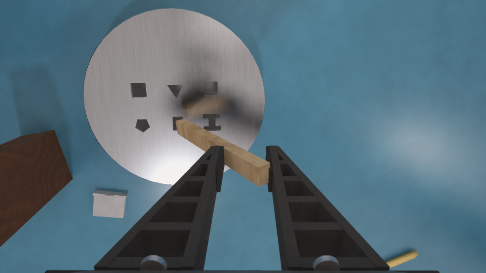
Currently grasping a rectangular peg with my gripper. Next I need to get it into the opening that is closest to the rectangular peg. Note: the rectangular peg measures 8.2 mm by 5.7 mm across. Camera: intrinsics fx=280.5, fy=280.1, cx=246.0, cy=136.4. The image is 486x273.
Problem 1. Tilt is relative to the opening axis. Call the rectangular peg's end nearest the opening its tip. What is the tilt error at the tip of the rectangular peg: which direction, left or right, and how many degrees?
Left, 25°
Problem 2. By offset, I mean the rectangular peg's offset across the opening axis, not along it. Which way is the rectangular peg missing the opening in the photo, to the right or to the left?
It's missing it to the right.
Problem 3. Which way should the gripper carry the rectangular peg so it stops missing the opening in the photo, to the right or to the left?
It should carry it to the left.
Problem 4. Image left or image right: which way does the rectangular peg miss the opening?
Image right
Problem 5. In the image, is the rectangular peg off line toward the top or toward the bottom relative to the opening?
Toward the top
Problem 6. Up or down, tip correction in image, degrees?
Down 2°
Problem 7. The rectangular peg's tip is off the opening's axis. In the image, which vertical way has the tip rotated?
Up
